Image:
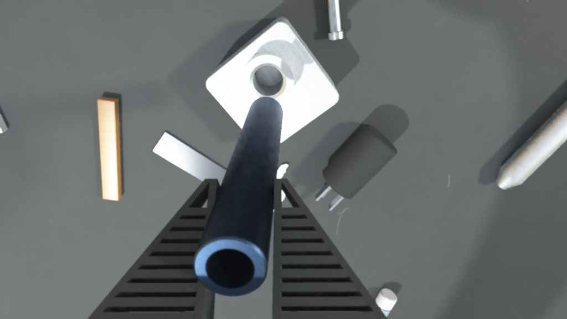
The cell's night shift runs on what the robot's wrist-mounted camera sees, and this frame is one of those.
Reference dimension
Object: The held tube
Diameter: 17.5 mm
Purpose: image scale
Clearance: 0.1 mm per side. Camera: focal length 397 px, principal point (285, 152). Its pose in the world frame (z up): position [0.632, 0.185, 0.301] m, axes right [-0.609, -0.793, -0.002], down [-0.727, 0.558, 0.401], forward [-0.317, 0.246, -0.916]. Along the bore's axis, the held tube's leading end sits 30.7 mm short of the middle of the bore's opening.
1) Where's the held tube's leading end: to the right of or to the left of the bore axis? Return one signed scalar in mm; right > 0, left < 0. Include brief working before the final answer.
Tip at (266, 113), bore at (267, 81)
Gap along the axis ≈ 30.7 mm
Pushed straight in, it lands at (268, 96)
Its miss has a component of 0.5 px right
Scale that way ≈ 1.74 px/mm
Offset = 0.5 / 1.74 = 0.3 mm
Answer: +0.3

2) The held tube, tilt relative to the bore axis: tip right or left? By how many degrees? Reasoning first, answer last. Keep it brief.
Tip at (266, 113)
50 mm back along its center line: (257, 151)
If it were straight, that would be at (260, 152)
The difference has a component of 2.9 px left
At about 2.54 px/mm, that's 2.9 / 2.54 = 1.1 mm
Its tail end leans asin(1.1 / 50) = 1° that way, so its tip points right
Answer: Right, 1 degree

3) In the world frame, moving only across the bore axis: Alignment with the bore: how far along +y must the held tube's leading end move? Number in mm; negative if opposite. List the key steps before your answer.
Move right ≈ -0.3 mm, along [-0.61, -0.79, 0.00]
Move toward the bottom of the picture ≈ -8.9 mm, along [-0.79, 0.61, 0.00]
y: -0.3 × -0.79 + -8.9 × 0.61 = -5.2 mm
Answer: -5.2

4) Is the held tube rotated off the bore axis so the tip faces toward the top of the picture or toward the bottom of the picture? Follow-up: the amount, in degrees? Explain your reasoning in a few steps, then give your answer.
Tip at (266, 113)
50 mm back along its center line: (257, 151)
If it were straight, that would be at (260, 152)
The difference has a component of 0.8 px toward the top of the picture
At about 2.33 px/mm, that's 0.8 / 2.33 = 0.3 mm
Its tail end leans asin(0.3 / 50) = 0° that way
Answer: 0 degrees

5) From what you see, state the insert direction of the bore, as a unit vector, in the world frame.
[0.00, 0.00, -1.00]

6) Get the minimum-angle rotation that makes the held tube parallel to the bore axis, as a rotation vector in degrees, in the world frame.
[1, -1, 0]

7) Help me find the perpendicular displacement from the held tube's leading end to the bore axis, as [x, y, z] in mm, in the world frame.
[7.2, -5.2, 0.0]

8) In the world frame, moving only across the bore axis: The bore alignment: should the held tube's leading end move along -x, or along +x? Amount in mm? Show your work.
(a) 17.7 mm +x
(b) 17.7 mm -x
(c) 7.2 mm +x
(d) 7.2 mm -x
Move right ≈ -0.3 mm, along [-0.61, -0.79, 0.00]
Move toward the bottom of the picture ≈ -8.9 mm, along [-0.79, 0.61, 0.00]
x: -0.3 × -0.61 + -8.9 × -0.79 = 7.2 mm
Answer: c

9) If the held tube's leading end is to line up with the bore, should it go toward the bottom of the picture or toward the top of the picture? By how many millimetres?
Up, 8.9 mm
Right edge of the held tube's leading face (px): (283, 113)
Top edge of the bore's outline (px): (267, 66)
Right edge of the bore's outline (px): (283, 81)
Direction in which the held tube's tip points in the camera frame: [0.02, -0.40, 0.92]
